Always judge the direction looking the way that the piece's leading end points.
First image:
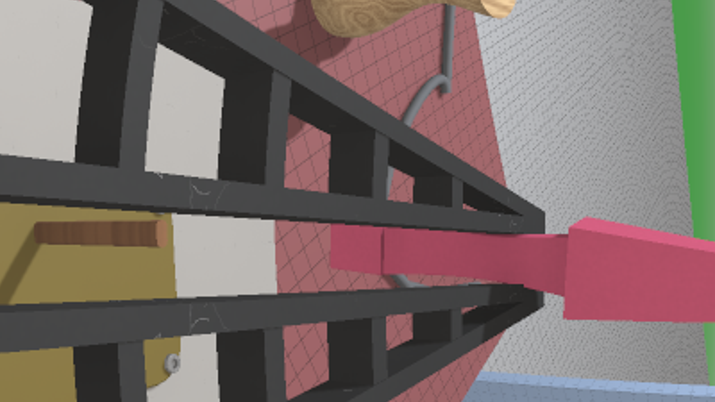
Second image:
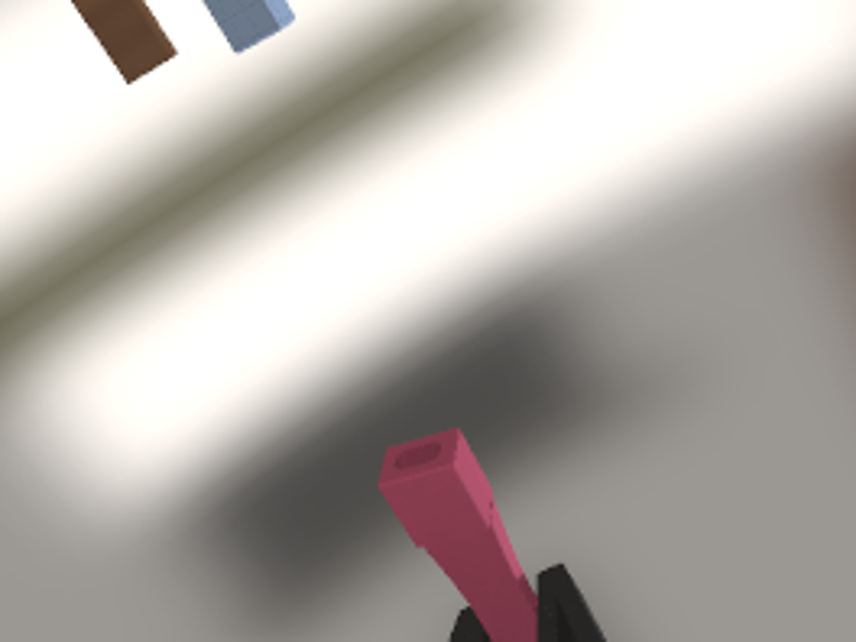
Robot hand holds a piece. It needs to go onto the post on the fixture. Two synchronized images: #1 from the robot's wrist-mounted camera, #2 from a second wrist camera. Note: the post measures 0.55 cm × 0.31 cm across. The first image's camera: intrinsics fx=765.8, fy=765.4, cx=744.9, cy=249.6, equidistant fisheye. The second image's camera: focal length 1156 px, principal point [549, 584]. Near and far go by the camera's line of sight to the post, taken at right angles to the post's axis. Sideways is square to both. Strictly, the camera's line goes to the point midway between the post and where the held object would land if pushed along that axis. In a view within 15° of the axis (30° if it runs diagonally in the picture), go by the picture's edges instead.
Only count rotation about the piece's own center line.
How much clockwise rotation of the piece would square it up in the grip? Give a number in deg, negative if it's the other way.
10
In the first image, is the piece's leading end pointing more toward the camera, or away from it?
Away
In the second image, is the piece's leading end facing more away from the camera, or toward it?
Toward
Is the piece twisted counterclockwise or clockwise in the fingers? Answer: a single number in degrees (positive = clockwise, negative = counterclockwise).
-10
